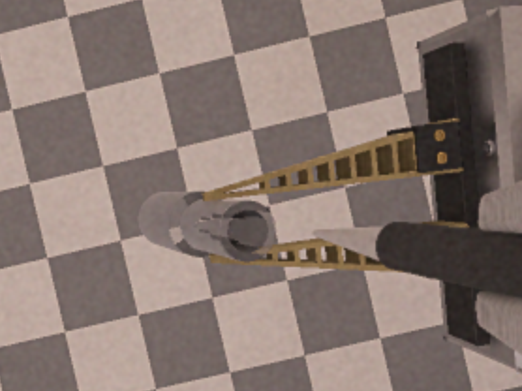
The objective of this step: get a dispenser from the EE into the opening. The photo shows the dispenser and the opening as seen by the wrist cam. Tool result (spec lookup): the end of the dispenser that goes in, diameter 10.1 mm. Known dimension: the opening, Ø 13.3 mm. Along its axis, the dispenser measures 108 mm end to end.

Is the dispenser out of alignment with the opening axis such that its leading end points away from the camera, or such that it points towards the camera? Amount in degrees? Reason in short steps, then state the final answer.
If it were straight, the dispenser would be seen about 24° from end-on
It's seen about 24° from end-on
Its rear end leans 24 - 24 = 0°
So: 0°
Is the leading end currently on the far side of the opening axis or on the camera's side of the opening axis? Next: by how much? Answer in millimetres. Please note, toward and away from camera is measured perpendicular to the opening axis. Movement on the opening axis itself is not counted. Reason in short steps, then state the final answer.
Leading end at (315, 233), opening at (248, 231)
Gap along the axis ≈ 1.3 mm
Pushed straight in, it lands at (313, 232)
Its miss has a component of 65.1 px away from the camera
Scale that way ≈ 2.97 px/mm
Offset = 65.1 / 2.97 = 21.9 mm
So: 21.9 mm to the far side
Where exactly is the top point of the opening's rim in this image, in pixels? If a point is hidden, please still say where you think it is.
(250, 209)
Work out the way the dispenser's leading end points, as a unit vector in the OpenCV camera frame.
[-0.32, -0.05, 0.95]
